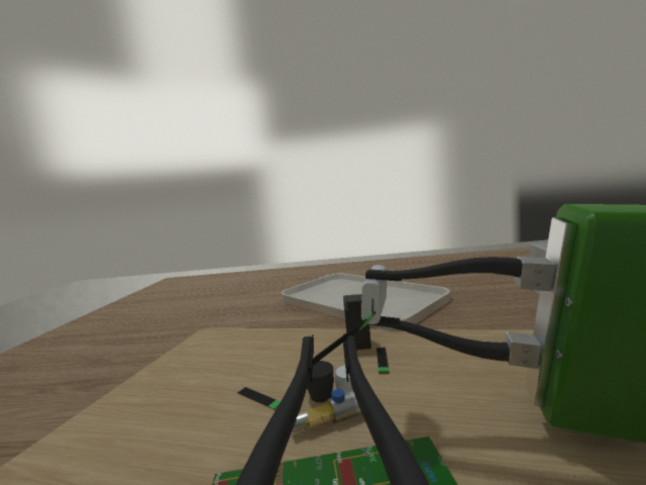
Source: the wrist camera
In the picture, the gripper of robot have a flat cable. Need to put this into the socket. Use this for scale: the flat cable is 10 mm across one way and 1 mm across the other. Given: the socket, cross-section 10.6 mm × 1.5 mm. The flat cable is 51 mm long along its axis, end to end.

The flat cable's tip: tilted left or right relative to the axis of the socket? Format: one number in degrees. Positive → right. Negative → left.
20
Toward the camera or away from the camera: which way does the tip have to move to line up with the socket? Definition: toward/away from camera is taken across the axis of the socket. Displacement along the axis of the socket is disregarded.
Away
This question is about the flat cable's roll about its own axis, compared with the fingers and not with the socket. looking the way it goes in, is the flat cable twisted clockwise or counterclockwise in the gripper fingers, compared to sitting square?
clockwise
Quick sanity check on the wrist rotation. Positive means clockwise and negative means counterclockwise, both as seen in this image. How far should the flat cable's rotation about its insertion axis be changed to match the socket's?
-31°
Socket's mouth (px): (372, 306)
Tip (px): (371, 317)
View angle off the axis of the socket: 27°
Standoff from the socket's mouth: 43.8 mm
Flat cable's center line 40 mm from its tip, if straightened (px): (356, 360)
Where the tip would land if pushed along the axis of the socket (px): (382, 287)
